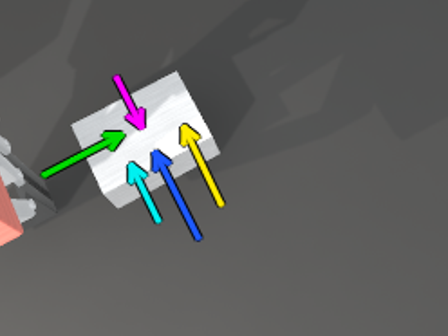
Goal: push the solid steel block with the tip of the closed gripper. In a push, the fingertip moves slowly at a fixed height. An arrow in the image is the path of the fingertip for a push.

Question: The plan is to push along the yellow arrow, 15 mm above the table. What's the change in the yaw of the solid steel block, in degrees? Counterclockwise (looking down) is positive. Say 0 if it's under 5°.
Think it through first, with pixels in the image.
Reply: The push goes from (221, 204) to (184, 127).
In the image, it goes mostly up.
The center of mass is at (147, 139).
The push's line passes right of the center of mass.
Pushing up, right of the center of mass, turns it counterclockwise.
Answer: 29
